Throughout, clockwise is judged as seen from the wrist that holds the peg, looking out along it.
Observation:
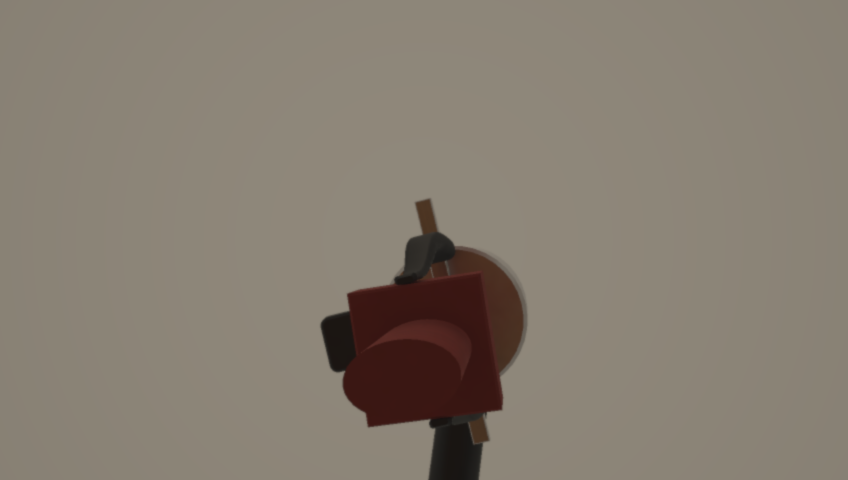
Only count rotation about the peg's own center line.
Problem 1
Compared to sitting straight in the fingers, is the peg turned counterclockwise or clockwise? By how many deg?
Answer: 4.8° counterclockwise

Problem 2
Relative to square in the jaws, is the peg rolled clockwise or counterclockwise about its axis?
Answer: Counterclockwise
